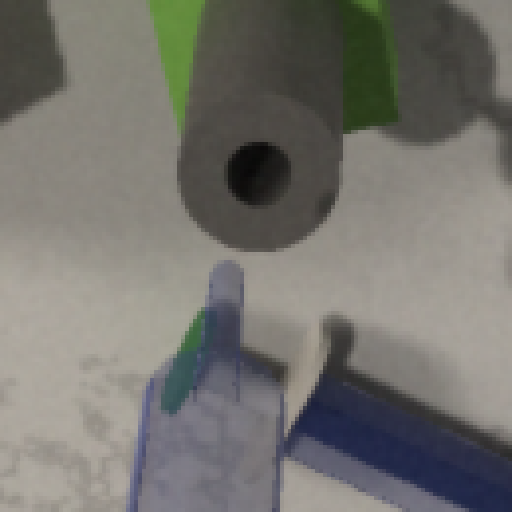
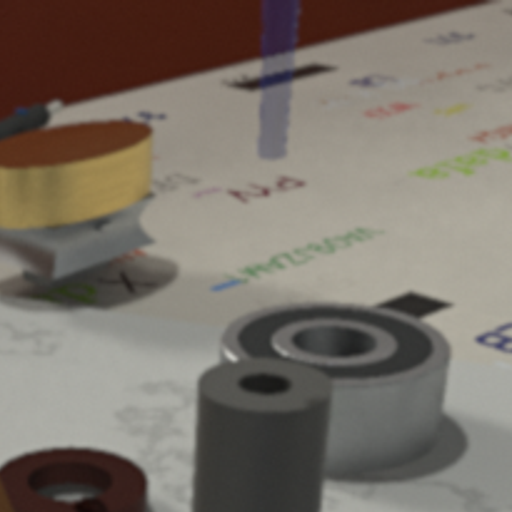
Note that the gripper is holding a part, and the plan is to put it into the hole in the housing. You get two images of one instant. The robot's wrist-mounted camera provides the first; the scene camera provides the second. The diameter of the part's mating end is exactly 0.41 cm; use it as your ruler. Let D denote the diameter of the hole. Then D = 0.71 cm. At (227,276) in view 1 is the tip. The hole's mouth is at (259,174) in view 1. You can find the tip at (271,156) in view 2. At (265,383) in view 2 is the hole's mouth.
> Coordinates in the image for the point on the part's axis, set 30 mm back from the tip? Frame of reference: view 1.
(209,448)
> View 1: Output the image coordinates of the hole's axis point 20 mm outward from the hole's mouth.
(252,262)
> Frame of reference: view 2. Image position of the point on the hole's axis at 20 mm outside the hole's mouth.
(276,234)
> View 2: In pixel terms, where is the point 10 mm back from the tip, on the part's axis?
(277,72)
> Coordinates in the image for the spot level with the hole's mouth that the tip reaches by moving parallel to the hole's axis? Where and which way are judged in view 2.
(256,373)
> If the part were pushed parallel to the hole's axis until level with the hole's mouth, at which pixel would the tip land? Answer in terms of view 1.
(240,147)
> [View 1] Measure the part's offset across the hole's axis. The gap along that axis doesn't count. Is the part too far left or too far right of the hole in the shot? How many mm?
Left, 2.2 mm
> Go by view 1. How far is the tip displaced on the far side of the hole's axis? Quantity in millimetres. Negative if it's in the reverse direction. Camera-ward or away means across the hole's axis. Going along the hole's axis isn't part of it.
-2.7
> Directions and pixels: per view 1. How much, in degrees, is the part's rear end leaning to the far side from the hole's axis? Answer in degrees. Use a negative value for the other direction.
1
